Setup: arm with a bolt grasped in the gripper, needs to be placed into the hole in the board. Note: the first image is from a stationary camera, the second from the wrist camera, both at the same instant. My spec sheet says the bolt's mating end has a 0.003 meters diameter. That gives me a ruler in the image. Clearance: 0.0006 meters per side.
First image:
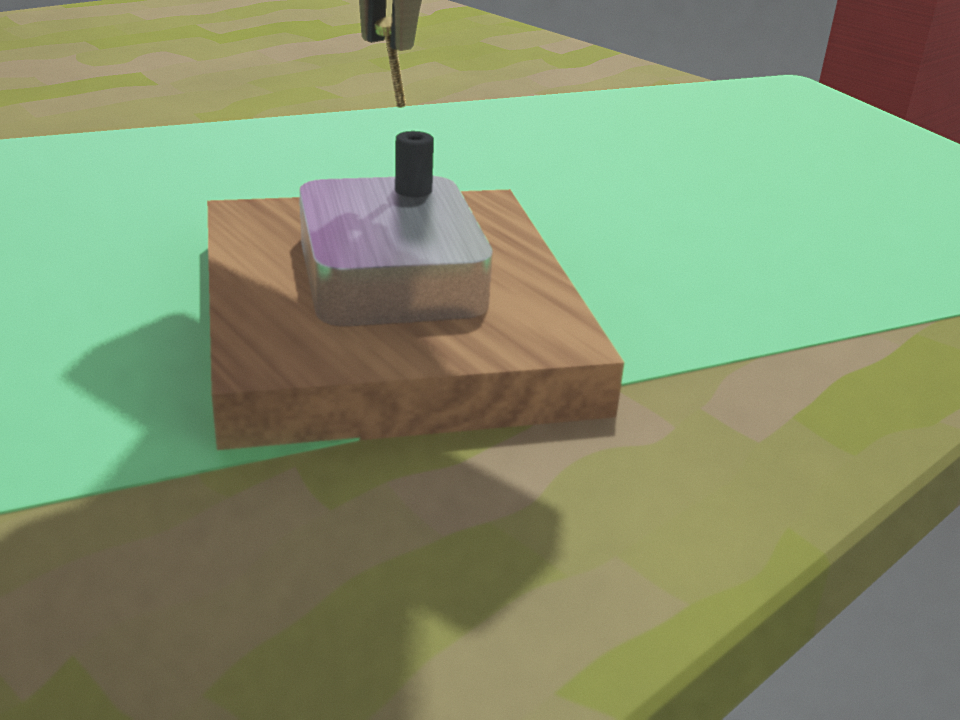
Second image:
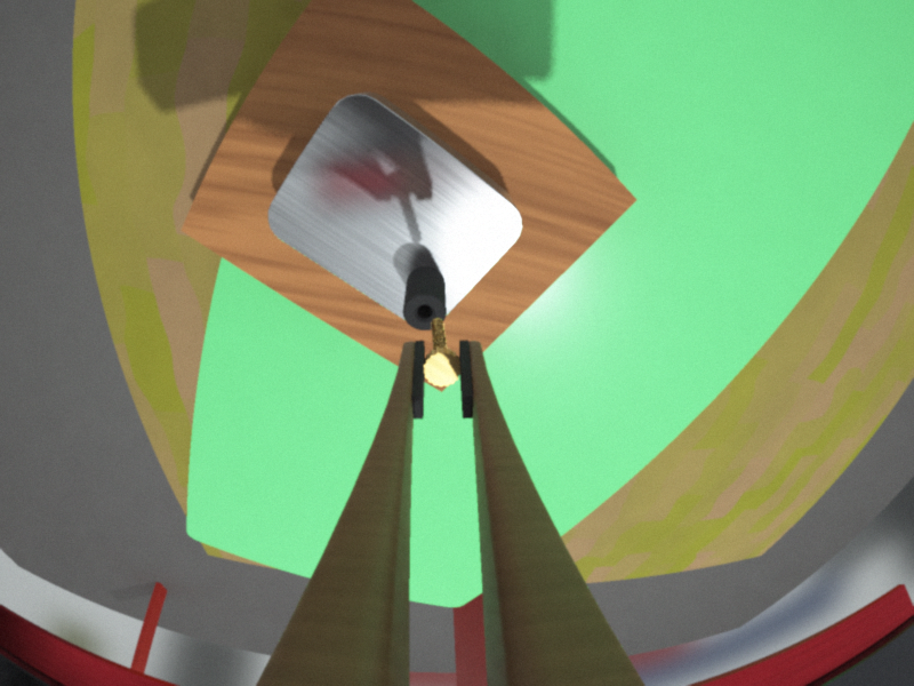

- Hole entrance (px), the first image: [414, 136]
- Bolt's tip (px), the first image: [401, 105]
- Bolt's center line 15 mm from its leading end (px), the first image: [393, 56]
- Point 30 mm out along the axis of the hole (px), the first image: [417, 34]
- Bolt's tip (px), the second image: [437, 323]
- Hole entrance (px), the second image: [424, 313]
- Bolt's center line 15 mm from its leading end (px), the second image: [440, 348]
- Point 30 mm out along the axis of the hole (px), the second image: [422, 388]
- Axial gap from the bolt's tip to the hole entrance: 9 mm
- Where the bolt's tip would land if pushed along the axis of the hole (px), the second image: [437, 304]
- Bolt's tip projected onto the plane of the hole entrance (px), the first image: [400, 135]
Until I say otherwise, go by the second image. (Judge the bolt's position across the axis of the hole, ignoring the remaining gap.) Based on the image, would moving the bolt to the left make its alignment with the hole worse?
No
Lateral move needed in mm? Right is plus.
-3 mm
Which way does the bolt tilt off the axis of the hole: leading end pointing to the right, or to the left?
Left
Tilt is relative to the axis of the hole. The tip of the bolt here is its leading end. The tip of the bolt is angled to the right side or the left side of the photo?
It is angled to the left side.
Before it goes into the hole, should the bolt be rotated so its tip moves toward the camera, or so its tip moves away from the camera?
It should be rotated so its tip moves toward the camera.
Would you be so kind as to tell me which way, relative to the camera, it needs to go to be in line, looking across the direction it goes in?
Away from the camera
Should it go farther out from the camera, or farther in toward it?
Farther out from the camera, 3 mm.
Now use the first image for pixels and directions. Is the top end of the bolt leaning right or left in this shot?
Left.
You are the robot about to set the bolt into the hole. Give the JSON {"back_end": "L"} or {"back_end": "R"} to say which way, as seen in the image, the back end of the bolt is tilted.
{"back_end": "L"}
